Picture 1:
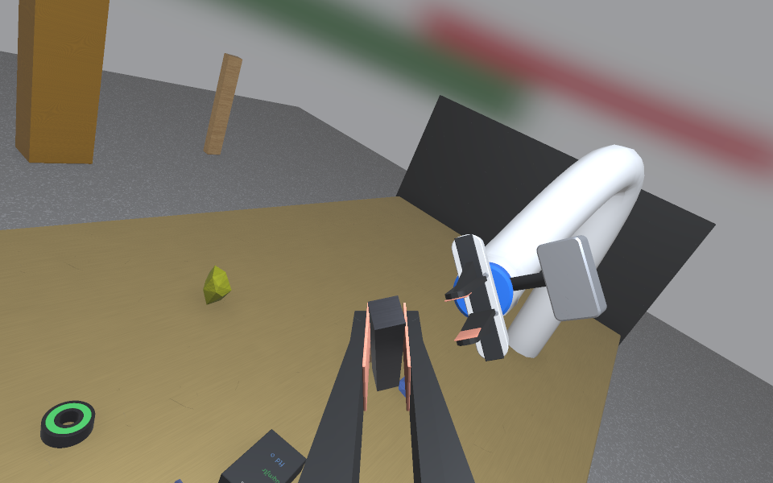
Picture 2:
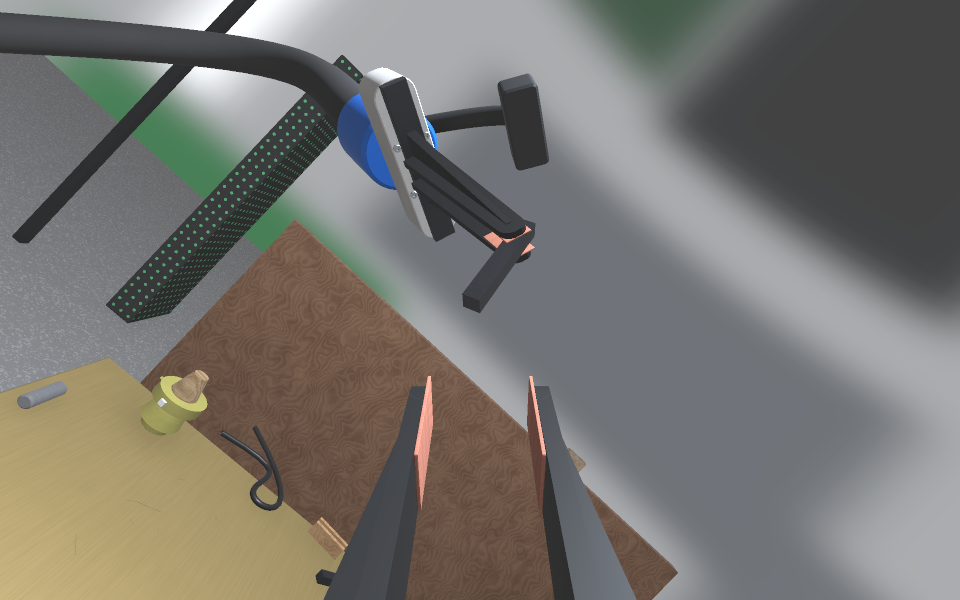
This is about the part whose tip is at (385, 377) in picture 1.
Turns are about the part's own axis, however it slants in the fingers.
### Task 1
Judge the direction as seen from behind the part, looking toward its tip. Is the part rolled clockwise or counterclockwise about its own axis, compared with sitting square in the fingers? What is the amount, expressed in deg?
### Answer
14° counterclockwise
